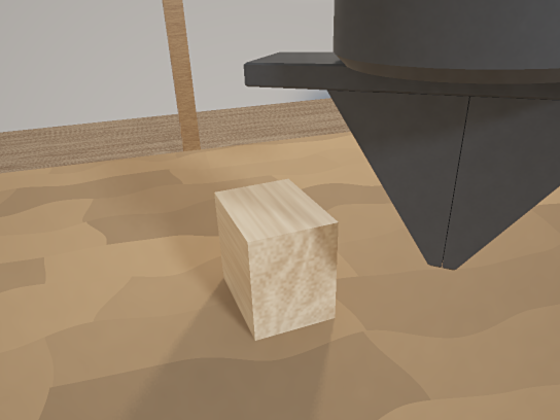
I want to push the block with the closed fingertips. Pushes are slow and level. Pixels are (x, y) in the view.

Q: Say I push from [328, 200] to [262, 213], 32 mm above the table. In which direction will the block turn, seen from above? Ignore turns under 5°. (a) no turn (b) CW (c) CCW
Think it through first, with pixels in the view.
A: In the view, it goes mostly left.
The center of mass is at [273, 253]. Projected to the push's height, it's at [272, 231].
The push's line passes above the center of mass.
Pushing left, above the center of mass, turns it counterclockwise.
Answer: c
